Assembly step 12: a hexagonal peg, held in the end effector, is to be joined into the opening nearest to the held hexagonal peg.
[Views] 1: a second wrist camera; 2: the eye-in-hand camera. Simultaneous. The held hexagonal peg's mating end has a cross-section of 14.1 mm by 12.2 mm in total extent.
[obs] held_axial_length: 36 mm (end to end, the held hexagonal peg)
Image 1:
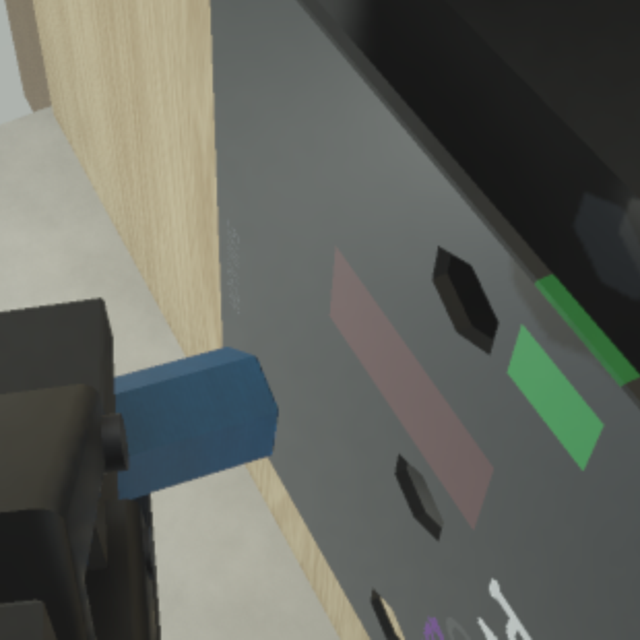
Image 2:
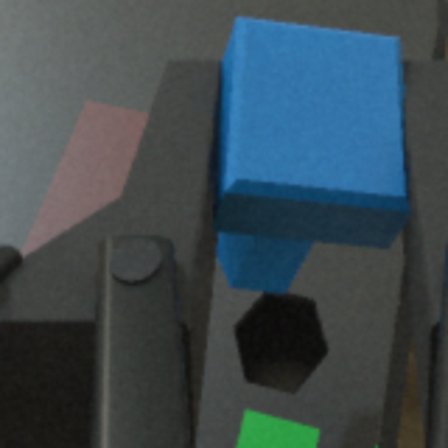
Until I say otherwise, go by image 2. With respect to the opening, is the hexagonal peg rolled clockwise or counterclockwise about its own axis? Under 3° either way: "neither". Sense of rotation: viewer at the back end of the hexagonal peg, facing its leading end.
counterclockwise
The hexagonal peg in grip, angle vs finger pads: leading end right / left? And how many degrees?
13° left
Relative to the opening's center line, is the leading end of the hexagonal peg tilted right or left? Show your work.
Leading end at (259,240)
30 mm back along its center line: (310,130)
If it were straight, that would be at (252,114)
The difference has a component of 56.8 px right
At about 8.85 px/mm, that's 56.8 / 8.85 = 6.4 mm
Its back end leans asin(6.4 / 30) = 12° that way, so its leading end points left
Answer: left
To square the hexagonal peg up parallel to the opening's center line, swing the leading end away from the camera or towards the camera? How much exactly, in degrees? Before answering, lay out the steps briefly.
Leading end at (259,240)
30 mm back along its center line: (310,130)
If it were straight, that would be at (252,114)
The difference has a component of 16.7 px towards the camera
At about 8.42 px/mm, that's 16.7 / 8.42 = 2.0 mm
Its back end leans asin(2.0 / 30) = 4° that way, so its leading end points away from the camera
Answer: 4° towards
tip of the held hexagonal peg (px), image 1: (252,398)
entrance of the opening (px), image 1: (463,300)
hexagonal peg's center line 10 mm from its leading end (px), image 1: (178,420)
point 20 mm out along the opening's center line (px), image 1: (320,360)
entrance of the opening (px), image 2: (280,339)
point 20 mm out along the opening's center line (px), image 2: (278,277)
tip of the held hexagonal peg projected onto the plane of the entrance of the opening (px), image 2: (265,335)
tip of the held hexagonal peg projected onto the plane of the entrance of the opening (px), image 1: (461,310)
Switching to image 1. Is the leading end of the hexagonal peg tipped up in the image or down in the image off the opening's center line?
down
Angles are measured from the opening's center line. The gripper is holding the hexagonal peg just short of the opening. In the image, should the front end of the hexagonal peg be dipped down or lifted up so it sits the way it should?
up
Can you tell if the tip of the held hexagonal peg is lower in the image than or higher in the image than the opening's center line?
lower
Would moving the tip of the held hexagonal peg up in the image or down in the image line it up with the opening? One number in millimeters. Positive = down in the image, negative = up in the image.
-1.1
